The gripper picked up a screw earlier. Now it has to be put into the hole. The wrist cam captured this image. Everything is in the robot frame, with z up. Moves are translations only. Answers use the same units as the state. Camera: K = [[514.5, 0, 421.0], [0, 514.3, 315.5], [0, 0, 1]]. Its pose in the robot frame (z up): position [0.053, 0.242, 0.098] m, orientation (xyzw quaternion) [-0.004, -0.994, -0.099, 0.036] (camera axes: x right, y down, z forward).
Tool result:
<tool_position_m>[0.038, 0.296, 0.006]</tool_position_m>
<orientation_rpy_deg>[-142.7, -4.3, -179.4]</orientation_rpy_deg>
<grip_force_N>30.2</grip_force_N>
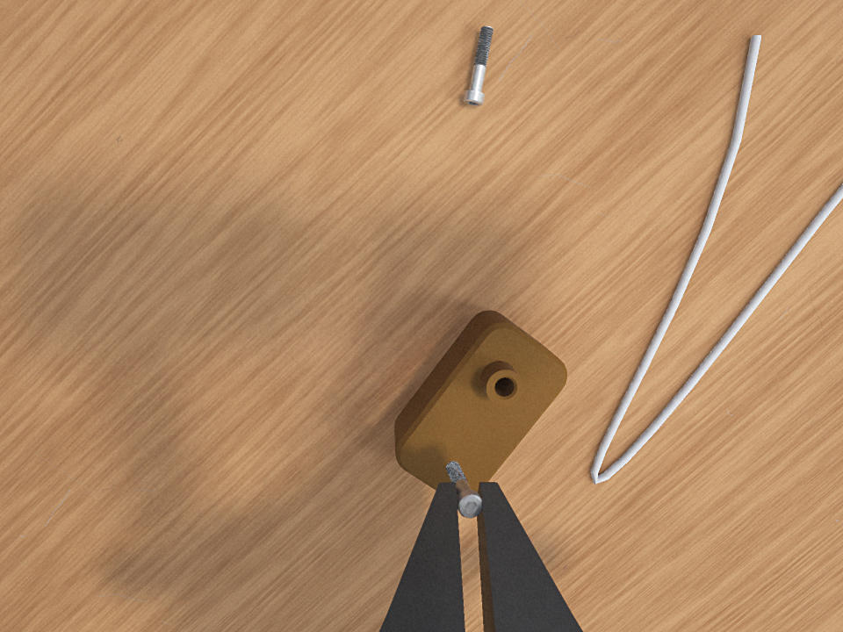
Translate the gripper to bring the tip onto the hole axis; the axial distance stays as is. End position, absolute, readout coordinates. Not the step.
[0.026, 0.280, 0.006]
